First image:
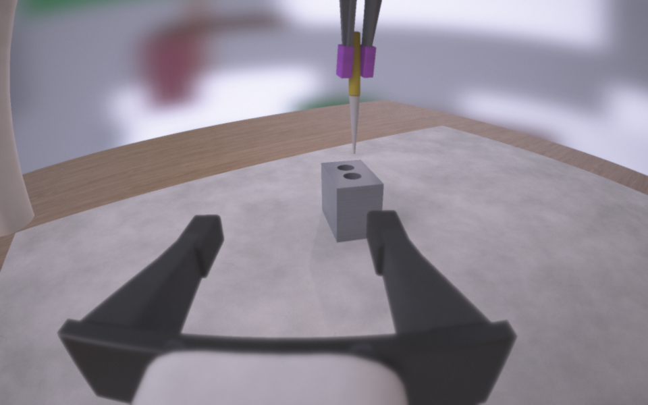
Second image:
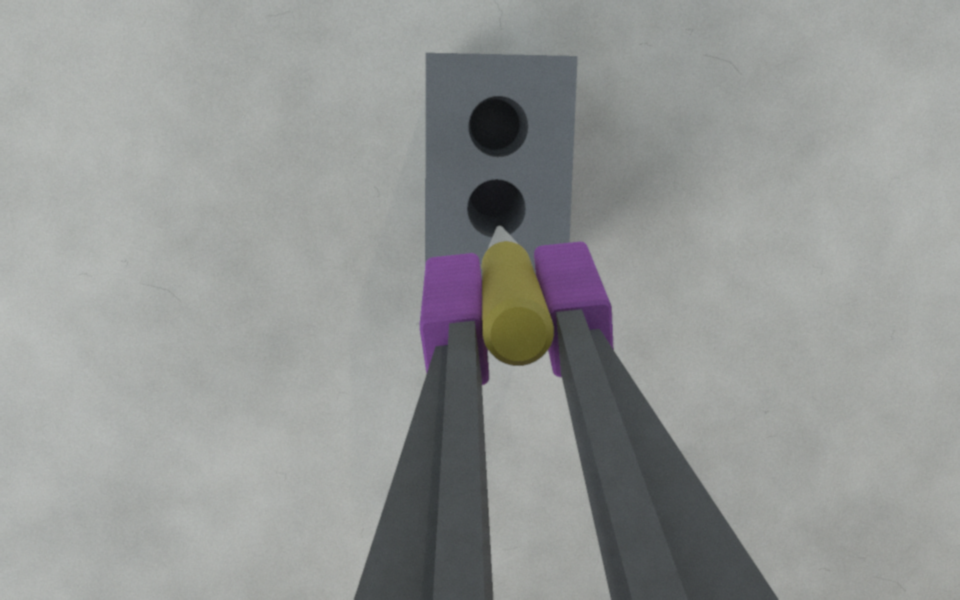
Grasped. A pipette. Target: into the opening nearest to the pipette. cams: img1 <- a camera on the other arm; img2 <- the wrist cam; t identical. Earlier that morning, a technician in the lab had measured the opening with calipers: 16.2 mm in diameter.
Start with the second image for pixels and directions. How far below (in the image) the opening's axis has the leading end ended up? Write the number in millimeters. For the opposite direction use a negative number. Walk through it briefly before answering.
Leading end at x=499, y=229, opening at x=496, y=208
Gap along the axis ≈ 21.5 mm
Pushed straight in, it lands at x=497, y=219
Its miss has a component of 10.2 px toward the bottom of the picture
Scale that way ≈ 3.62 px/mm
Offset = 10.2 / 3.62 = 2.8 mm
Answer: 2.8
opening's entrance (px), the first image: x=352, y=176
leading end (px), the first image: x=354, y=153
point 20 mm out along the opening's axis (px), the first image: x=352, y=154
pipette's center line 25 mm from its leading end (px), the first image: x=354, y=124
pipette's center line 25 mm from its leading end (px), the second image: x=502, y=245
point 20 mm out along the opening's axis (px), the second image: x=498, y=217
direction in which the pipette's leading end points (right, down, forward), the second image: [-0.01, -0.22, 0.97]
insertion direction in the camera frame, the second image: [-0.01, -0.22, 0.97]
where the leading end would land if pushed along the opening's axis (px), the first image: x=353, y=177
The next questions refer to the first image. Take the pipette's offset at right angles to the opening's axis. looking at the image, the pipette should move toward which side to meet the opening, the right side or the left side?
the left side
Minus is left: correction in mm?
-1.2 mm
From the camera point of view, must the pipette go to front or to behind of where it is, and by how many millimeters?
To behind, 2.6 mm
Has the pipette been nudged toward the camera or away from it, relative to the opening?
Toward it
